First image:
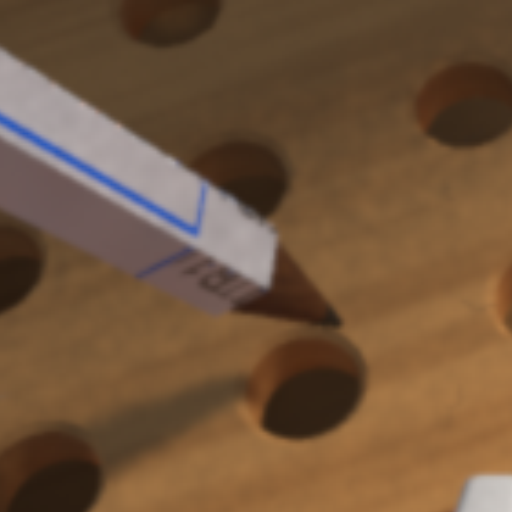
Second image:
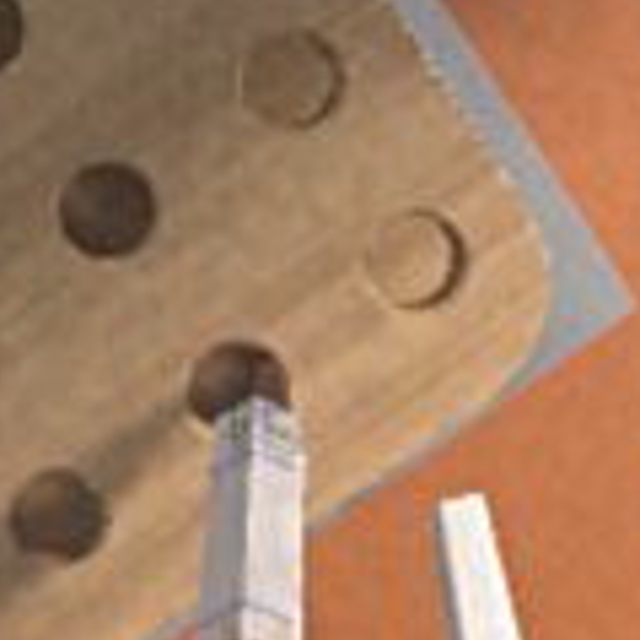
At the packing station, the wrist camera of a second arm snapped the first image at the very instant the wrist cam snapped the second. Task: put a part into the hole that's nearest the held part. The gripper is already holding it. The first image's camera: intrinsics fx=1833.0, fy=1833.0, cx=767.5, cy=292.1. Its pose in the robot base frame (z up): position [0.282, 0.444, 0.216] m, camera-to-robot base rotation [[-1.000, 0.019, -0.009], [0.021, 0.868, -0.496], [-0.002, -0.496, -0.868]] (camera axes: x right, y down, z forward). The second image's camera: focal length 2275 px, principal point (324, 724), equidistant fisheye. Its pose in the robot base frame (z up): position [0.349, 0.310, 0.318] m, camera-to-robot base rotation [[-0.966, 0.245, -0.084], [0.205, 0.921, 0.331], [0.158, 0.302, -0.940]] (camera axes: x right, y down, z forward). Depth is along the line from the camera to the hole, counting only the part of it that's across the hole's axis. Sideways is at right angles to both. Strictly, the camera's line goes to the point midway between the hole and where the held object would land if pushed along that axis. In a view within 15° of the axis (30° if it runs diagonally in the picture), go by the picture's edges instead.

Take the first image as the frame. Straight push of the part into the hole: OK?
Not yet. Tilt the part's back end 16.9° to the right and 7.2° further from the camera, pivoting on its leading end. Move the part 6 mm to the left and 2 mm nearer to the camera. Then push it straight in.
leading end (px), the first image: (337, 323)
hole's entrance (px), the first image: (301, 384)
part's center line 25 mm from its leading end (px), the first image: (214, 252)
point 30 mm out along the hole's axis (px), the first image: (222, 224)
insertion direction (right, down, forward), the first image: [0.00, 0.50, 0.87]
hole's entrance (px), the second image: (235, 392)
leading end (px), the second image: (264, 351)
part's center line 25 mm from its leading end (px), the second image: (258, 448)
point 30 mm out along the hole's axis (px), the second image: (270, 439)
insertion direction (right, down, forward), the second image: [-0.16, -0.30, 0.94]
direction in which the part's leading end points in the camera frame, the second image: [0.00, -0.56, 0.83]
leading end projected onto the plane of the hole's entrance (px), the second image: (259, 346)
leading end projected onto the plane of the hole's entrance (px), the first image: (345, 341)
